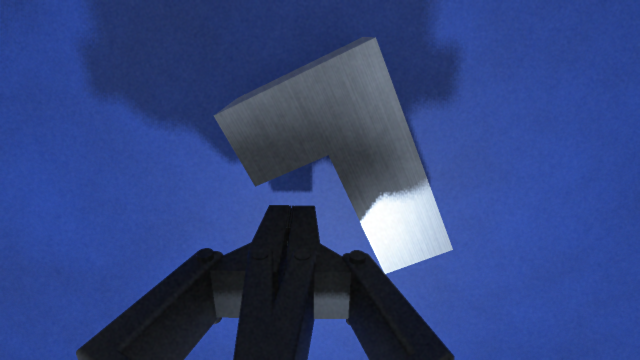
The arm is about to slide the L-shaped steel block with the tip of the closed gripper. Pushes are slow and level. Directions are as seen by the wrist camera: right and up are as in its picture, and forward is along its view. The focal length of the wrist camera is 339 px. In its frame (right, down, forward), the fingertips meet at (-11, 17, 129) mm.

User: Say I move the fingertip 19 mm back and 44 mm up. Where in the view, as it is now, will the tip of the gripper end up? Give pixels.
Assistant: (287, 96)

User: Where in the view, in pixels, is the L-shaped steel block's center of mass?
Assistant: (350, 148)

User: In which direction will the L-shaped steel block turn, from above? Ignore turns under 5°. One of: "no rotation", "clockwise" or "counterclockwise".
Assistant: clockwise
